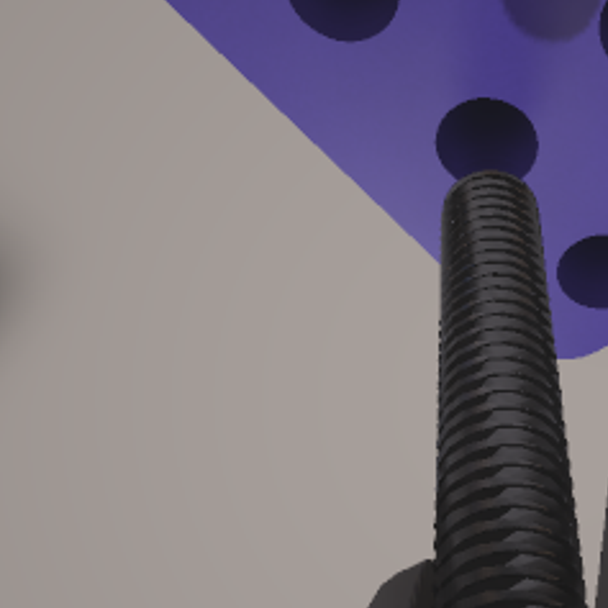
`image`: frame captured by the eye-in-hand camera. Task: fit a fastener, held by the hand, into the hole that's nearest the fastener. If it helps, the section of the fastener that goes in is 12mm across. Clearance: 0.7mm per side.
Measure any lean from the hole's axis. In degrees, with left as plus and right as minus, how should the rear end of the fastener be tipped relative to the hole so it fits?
+4.1°

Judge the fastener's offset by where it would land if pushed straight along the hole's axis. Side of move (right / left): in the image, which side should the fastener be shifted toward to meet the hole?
Left

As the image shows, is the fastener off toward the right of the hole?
Yes

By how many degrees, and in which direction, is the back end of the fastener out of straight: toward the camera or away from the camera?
4.3°, toward the camera

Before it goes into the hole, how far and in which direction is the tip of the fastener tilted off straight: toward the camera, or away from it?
4.3° away from the camera
